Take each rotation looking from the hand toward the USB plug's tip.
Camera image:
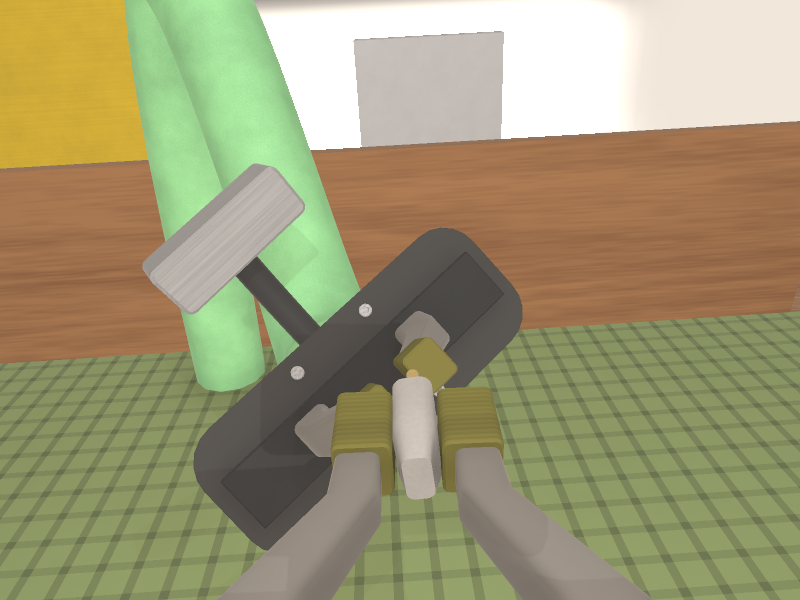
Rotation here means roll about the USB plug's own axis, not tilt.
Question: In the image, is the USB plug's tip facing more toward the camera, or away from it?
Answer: Away

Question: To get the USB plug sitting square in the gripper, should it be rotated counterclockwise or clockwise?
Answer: Clockwise
